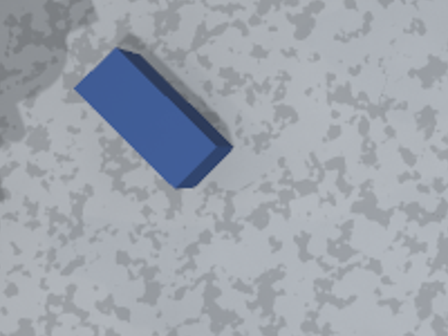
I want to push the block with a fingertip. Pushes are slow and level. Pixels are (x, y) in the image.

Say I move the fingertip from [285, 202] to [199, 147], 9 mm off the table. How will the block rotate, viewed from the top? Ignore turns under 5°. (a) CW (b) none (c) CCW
b
